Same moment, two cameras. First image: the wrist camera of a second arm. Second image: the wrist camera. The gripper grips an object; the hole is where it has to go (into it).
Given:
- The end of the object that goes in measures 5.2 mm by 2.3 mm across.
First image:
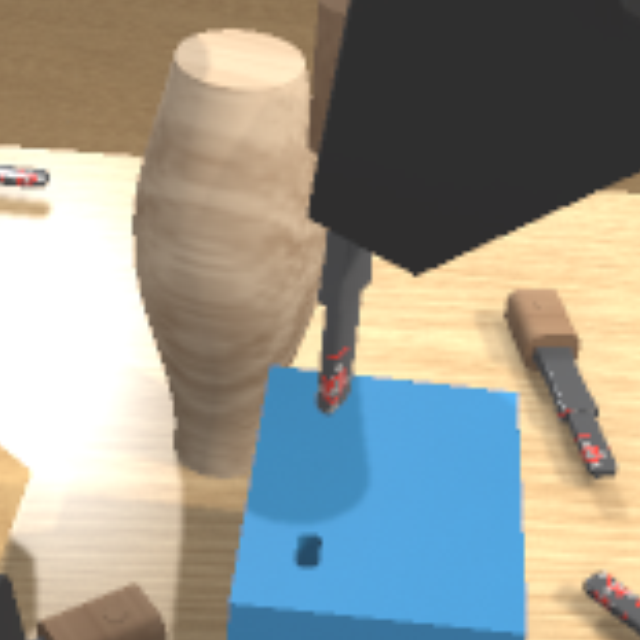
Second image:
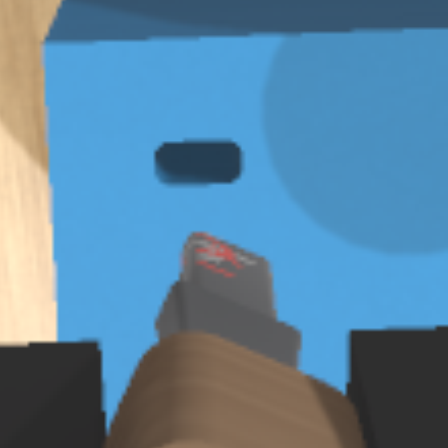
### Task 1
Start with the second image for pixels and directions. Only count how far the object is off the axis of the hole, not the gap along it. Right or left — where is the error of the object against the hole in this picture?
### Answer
Right

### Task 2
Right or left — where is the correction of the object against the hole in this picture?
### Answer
Left

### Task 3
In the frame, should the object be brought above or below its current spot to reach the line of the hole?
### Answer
Above

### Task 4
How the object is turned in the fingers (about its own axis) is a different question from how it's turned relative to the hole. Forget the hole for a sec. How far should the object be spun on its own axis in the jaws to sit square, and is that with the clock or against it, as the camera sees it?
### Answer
26 degrees against the clock

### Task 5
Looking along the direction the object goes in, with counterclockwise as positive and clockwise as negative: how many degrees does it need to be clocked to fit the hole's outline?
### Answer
26°

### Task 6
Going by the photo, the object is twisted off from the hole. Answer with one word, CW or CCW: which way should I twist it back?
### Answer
CCW

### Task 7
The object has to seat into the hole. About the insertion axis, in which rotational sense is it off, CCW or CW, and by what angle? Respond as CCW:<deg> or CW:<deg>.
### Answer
CW:26
